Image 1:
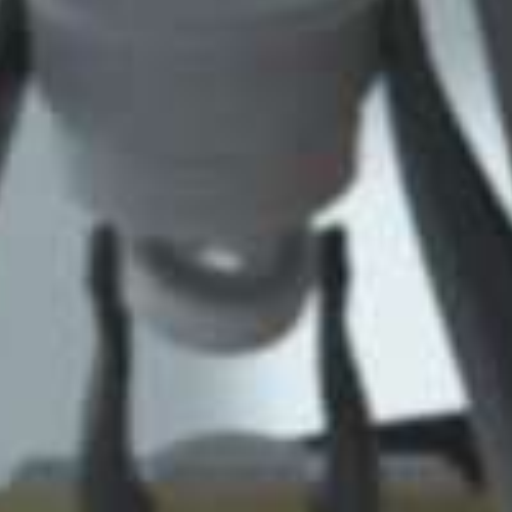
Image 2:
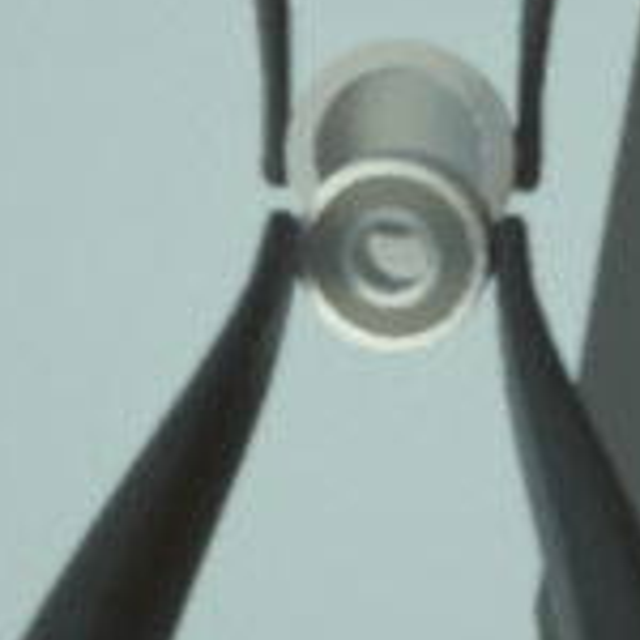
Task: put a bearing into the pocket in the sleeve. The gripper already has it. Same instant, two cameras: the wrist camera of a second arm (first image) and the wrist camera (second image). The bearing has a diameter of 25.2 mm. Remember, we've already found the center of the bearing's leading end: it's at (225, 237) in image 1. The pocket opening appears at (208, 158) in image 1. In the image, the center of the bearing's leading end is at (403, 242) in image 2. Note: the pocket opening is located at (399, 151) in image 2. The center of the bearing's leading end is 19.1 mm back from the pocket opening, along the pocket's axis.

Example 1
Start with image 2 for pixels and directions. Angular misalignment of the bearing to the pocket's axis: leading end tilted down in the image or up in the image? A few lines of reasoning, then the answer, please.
Leading end at (403, 242)
10 mm back along its center line: (386, 260)
If it were straight, that would be at (401, 242)
The difference has a component of 17.8 px down in the image
At about 8.04 px/mm, that's 17.8 / 8.04 = 2.2 mm
Its rear end leans asin(2.2 / 10) = 13° that way, so its leading end points up in the image
Final answer: up
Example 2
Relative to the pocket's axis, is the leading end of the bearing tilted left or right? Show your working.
Leading end at (403, 242)
10 mm back along its center line: (386, 260)
If it were straight, that would be at (401, 242)
The difference has a component of 15.0 px left
At about 8.04 px/mm, that's 15.0 / 8.04 = 1.9 mm
Its rear end leans asin(1.9 / 10) = 11° that way, so its leading end points right
Final answer: right
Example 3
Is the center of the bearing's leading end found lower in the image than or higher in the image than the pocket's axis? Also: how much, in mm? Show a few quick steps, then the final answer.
Leading end at (403, 242), pocket at (399, 151)
Gap along the axis ≈ 19.1 mm
Pushed straight in, it lands at (407, 242)
Its miss has a component of 90.9 px down in the image
Scale that way ≈ 6.7 px/mm
Offset = 90.9 / 6.7 = 13.6 mm
Final answer: lower, 13.6 mm
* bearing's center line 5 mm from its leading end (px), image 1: (218, 263)
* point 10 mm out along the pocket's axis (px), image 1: (209, 234)
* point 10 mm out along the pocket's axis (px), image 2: (397, 146)
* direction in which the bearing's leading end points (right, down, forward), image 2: [0.20, -0.23, 0.95]
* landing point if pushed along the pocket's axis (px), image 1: (223, 101)
